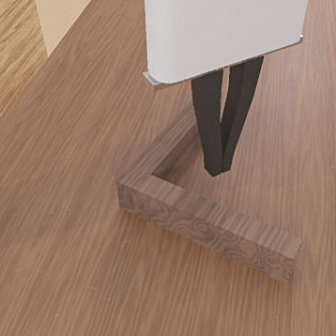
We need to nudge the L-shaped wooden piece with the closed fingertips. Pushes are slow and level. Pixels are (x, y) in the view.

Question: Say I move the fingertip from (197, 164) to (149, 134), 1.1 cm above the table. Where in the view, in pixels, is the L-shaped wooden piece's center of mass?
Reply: (192, 180)

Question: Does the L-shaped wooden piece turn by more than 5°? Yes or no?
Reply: Yes
